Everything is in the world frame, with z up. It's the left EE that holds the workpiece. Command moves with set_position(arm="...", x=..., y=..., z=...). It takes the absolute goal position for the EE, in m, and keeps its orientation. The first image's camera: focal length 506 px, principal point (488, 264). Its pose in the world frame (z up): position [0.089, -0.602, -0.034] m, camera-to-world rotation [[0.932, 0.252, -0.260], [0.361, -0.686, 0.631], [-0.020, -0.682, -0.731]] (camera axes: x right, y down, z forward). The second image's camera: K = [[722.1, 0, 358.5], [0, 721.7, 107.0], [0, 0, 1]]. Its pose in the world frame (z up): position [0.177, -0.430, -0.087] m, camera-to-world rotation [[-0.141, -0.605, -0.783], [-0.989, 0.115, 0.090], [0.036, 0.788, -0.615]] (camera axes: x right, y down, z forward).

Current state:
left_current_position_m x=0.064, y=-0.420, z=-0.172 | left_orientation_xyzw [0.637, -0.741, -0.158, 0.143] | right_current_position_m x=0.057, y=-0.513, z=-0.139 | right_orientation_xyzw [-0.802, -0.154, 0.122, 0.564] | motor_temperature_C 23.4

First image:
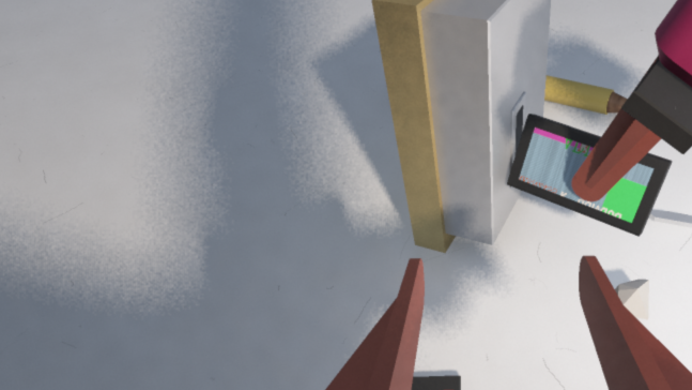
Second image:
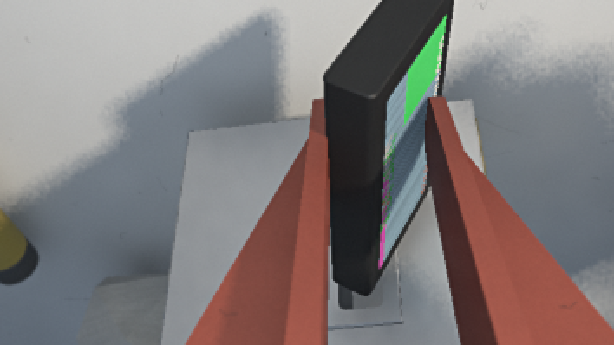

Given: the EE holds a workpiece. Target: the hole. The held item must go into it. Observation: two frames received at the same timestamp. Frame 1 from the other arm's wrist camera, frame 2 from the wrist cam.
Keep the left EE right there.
set_position(arm="left", x=0.064, y=-0.420, z=-0.172)
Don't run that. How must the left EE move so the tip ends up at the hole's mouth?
set_position(arm="left", x=0.061, y=-0.414, z=-0.172)
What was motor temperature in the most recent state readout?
23.4 C
